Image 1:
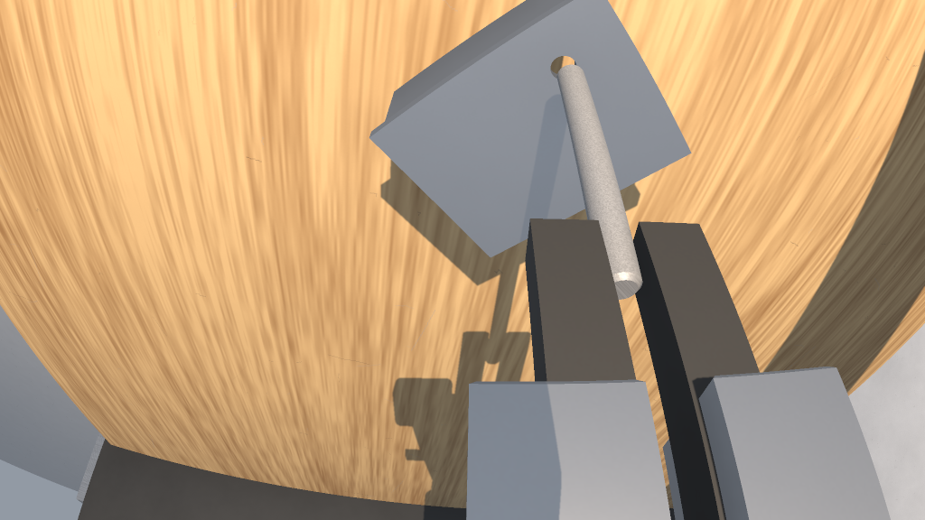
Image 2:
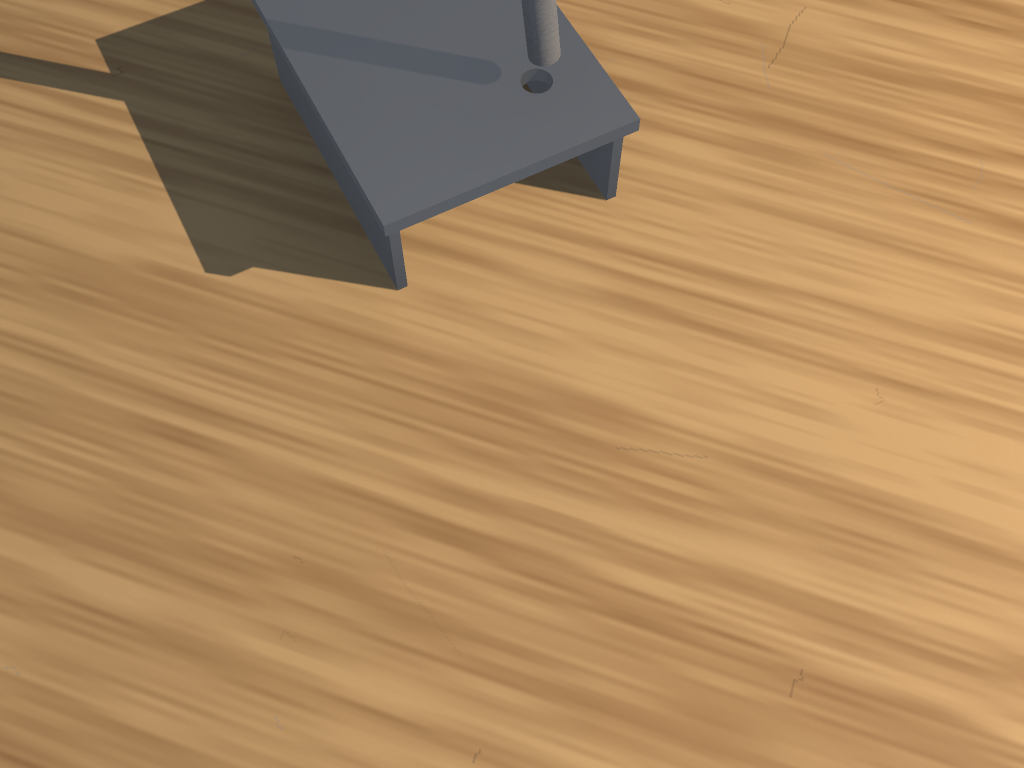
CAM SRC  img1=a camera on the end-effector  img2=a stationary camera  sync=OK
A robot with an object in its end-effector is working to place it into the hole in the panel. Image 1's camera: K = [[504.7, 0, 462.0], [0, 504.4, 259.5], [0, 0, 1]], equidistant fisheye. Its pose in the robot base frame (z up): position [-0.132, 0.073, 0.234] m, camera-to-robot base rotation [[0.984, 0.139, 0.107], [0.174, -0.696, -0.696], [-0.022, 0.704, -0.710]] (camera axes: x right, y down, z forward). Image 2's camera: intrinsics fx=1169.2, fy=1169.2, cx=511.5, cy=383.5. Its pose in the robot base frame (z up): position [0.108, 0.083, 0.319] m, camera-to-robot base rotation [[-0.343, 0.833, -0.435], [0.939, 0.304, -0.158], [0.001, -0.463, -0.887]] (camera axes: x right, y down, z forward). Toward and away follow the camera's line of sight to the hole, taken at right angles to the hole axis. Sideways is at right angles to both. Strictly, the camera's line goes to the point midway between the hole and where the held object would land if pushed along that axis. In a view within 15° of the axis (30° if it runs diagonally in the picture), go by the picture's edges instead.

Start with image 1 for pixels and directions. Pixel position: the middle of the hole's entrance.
[563, 68]

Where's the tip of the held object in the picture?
[570, 74]

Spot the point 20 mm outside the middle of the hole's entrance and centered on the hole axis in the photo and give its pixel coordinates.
[574, 95]

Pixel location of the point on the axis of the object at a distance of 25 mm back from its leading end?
[583, 122]

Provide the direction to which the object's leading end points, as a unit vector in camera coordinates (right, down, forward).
[0.03, -0.77, 0.63]

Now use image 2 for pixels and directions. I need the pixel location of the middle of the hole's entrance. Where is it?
[536, 81]

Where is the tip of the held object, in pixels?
[544, 57]

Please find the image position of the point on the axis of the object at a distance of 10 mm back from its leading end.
[541, 27]

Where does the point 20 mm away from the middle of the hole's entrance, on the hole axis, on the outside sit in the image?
[538, 24]

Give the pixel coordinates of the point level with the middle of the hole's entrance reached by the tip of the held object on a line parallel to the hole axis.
[543, 83]

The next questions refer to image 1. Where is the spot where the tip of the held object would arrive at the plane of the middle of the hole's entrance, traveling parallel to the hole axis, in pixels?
[565, 62]

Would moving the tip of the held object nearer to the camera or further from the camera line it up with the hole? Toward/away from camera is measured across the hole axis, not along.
further

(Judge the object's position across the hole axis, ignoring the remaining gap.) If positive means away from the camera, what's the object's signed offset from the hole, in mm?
-1.5 mm

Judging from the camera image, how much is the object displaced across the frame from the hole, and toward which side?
1.2 mm toward the right

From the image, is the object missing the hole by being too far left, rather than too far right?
No

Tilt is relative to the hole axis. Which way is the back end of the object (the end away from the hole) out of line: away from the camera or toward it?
Away from the camera

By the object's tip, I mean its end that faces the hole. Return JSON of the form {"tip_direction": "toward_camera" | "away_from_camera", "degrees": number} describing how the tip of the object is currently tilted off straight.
{"tip_direction": "toward_camera", "degrees": 5}

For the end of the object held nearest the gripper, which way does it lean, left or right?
left

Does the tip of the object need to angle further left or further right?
Further left
